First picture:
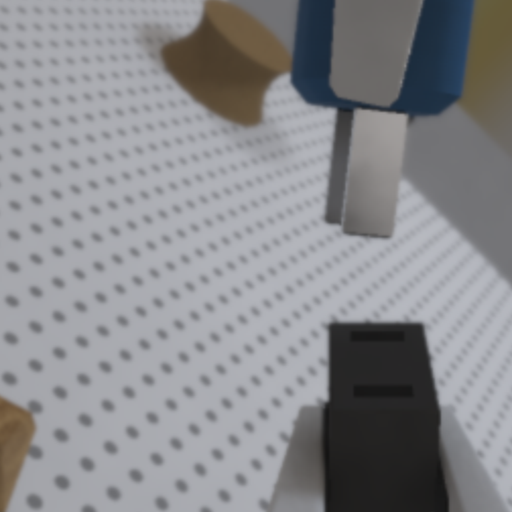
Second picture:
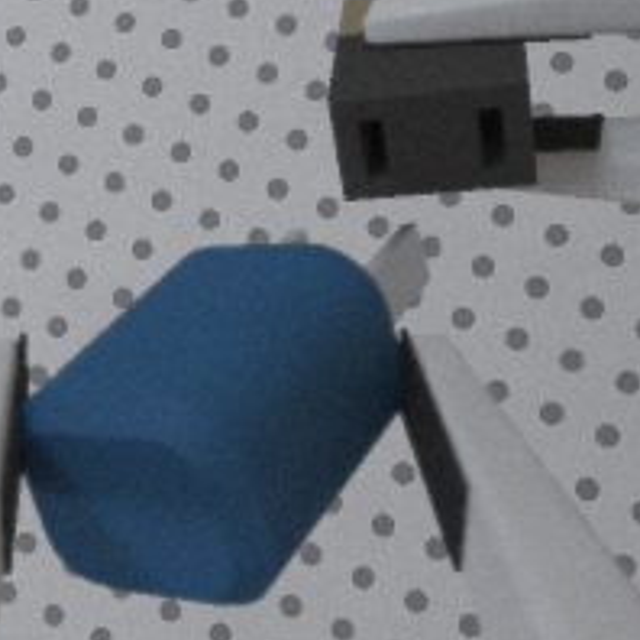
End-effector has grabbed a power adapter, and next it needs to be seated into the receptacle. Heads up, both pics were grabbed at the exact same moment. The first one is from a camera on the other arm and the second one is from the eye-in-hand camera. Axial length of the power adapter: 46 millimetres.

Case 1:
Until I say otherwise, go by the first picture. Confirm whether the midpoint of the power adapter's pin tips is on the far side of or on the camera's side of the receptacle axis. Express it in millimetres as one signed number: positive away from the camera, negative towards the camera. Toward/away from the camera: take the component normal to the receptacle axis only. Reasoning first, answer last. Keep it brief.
The first picture: tip at (355, 230), receptacle at (380, 362)
The second picture: tip at (361, 251), receptacle at (432, 143)
Let g be the gap along the axis, d the offset away from the first picture's camera, and s the offset to the right in the first picture
s ≈ -3.7 mm
In the first picture it looks 16.8 mm out along the axis: 0.83 g + 0.55 d + 0.01 s = 16.8
In the second picture it looks -6.7 mm across the axis (right is positive): -1.0 d - 0.09 s = -6.7
Solving: g = 15.6 mm, d = 7.0 mm
Answer: 7.0
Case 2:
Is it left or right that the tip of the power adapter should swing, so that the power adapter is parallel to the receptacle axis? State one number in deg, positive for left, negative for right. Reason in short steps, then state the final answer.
Tip at (355, 230)
10 mm back along its center line: (364, 152)
If it were straight, that would be at (357, 157)
The difference has a component of 7.2 px right
At about 7.98 px/mm, that's 7.2 / 7.98 = 0.9 mm
Its tail end leans asin(0.9 / 10) = 5° that way, so its tip points left
Answer: -5
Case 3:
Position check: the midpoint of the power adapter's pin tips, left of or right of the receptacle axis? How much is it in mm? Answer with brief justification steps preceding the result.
Tip at (355, 230), receptacle at (380, 362)
Gap along the axis ≈ 15.5 mm
Pushed straight in, it lands at (353, 332)
Its miss has a component of 27.6 px left
Scale that way ≈ 7.49 px/mm
Offset = 27.6 / 7.49 = 3.7 mm
Answer: left, 3.7 mm
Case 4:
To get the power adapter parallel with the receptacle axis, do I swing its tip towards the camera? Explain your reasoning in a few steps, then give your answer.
If it were straight, the power adapter would be seen about 65° from end-on
It's seen about 85° from end-on
Its tail end leans 85 - 65 = 20° away from the camera, so its tip points towards the camera
Answer: no
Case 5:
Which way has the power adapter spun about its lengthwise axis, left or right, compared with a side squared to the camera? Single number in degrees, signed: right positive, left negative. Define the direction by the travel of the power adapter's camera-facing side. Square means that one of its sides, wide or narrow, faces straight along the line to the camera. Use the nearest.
12
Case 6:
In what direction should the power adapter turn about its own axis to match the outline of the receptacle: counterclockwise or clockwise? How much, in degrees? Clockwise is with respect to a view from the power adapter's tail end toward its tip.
clockwise, 9 degrees
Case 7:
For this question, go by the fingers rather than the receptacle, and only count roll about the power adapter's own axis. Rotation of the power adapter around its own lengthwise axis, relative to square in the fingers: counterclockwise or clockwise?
counterclockwise
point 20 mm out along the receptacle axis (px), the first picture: (385, 222)
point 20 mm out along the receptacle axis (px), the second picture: (428, 244)
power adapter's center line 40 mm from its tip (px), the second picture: (164, 470)
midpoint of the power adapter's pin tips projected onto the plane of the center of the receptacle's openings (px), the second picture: (370, 175)
